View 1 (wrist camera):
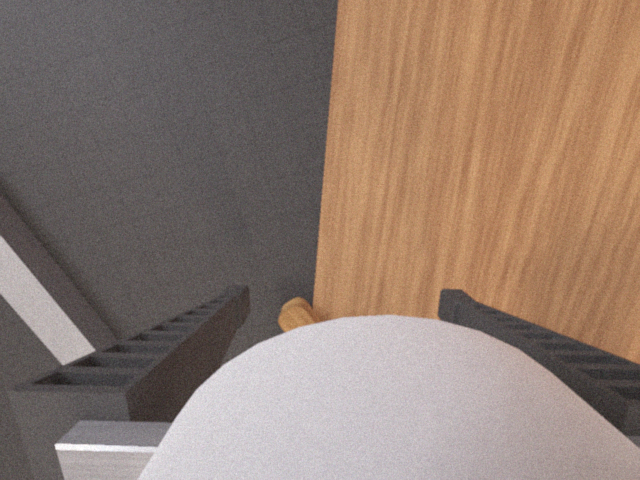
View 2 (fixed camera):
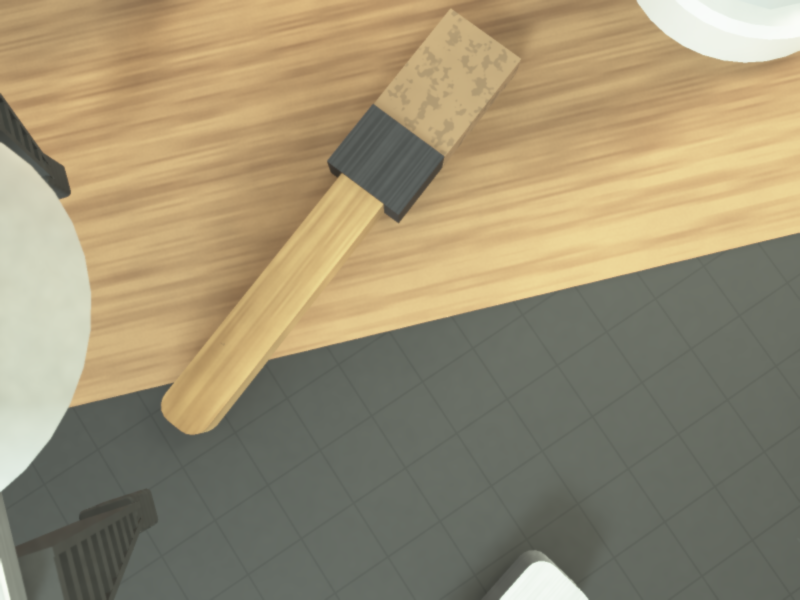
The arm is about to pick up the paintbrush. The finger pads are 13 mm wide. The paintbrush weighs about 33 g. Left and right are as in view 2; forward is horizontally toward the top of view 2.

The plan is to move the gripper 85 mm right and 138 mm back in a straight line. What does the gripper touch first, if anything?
Nothing
